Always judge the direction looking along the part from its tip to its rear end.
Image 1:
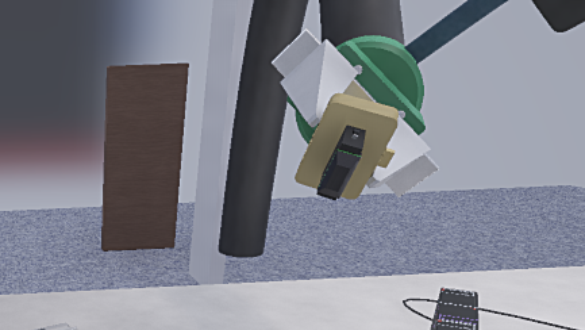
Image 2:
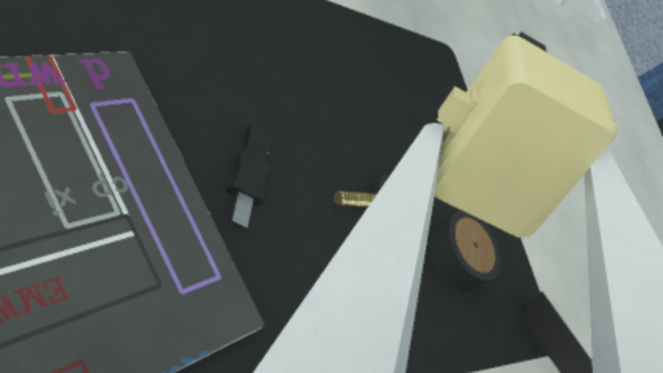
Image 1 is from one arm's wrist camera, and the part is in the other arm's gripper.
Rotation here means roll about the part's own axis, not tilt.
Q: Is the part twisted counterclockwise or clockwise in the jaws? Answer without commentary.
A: Counterclockwise
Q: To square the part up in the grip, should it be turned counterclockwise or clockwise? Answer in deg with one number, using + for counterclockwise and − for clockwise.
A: -27
